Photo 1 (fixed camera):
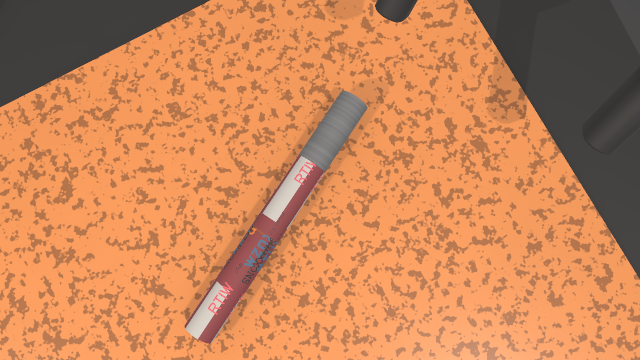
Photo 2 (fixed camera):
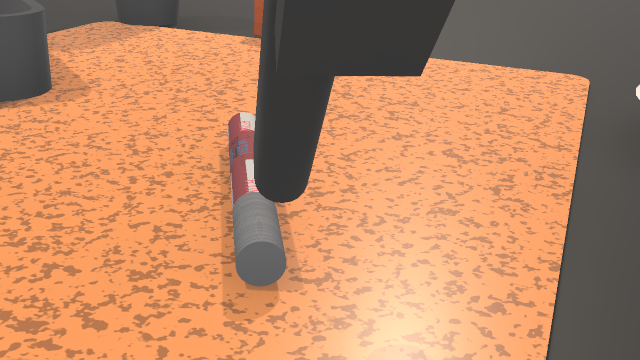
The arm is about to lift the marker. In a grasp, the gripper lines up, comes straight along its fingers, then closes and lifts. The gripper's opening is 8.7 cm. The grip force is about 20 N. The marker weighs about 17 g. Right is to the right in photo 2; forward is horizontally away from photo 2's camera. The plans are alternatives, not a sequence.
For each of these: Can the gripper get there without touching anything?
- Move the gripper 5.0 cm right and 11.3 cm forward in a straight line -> Yes.
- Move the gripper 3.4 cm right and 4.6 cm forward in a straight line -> Yes.
